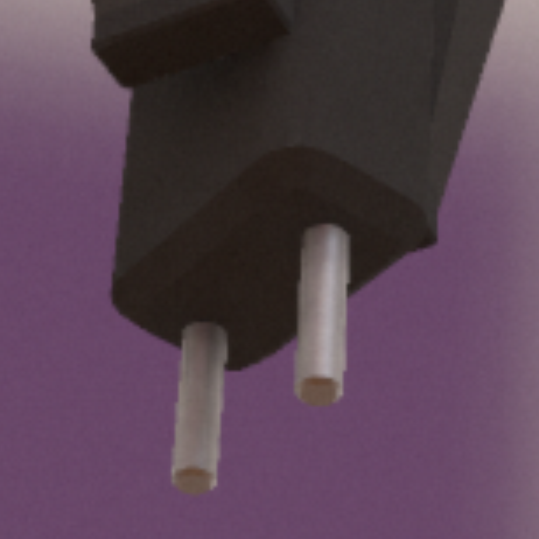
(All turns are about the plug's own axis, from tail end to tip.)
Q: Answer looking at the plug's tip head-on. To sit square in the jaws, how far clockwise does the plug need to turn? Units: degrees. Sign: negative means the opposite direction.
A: 25
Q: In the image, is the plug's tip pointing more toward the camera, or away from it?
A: toward
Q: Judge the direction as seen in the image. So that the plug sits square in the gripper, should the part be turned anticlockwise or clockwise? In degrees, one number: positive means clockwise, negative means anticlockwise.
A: 25
